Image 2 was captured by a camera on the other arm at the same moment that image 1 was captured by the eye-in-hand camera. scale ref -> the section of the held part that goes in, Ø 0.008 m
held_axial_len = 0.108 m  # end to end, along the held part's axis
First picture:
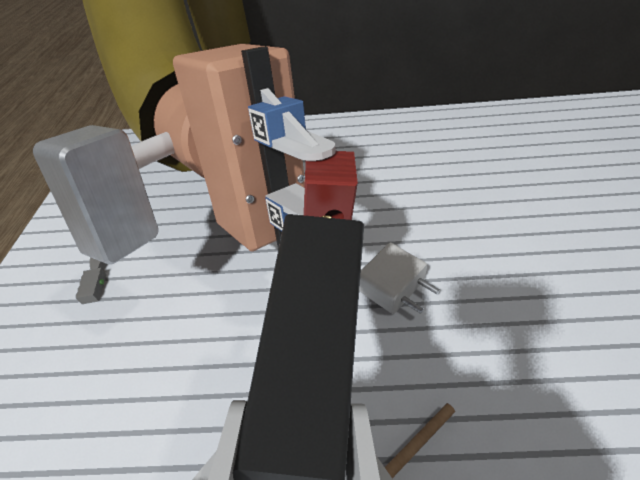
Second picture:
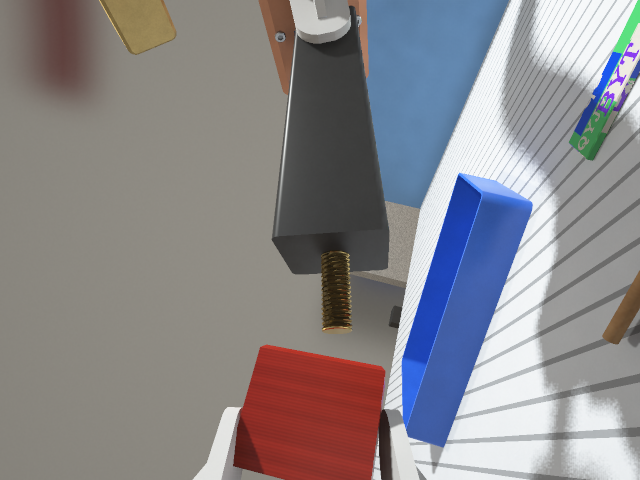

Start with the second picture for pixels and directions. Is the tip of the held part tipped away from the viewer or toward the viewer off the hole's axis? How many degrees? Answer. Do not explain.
away, 4°

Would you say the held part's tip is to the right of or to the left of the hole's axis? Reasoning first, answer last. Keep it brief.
Tip at (337, 331), hole at (346, 370)
Gap along the axis ≈ 8.1 mm
Pushed straight in, it lands at (330, 364)
Its miss has a component of 16.1 px to the left
Scale that way ≈ 4.07 px/mm
Offset = 16.1 / 4.07 = 4.0 mm
So: left

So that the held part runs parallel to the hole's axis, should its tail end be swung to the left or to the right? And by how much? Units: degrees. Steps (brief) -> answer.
Tip at (337, 331)
50 mm back along its center line: (332, 166)
If it were straight, that would be at (367, 175)
The difference has a component of 35.7 px to the left
At about 3.23 px/mm, that's 35.7 / 3.23 = 11.1 mm
Its tail end leans asin(11.1 / 50) = 13° that way, so its tip points to the right
So: right, 13°

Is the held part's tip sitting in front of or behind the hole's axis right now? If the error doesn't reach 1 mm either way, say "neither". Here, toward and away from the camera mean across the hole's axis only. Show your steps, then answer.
The second picture: tip at (337, 331), hole at (346, 370)
The first picture: tip at (325, 223), hole at (334, 217)
Let g be the gap along the axis, d the offset away from the second picture's camera, and s the offset to the right in the second picture
s ≈ -4.0 mm
In the second picture it looks 8.7 mm out along the axis: 0.98 g - 0.17 d = 8.7
In the first picture it looks -3.7 mm across the axis (right is positive): 1.0 d + 0.02 s = -3.7
Solving: g = 8.2 mm, d = -3.6 mm
So: in front
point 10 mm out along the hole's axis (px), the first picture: (334, 232)
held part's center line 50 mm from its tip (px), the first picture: (314, 301)
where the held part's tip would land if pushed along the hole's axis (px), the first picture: (325, 210)
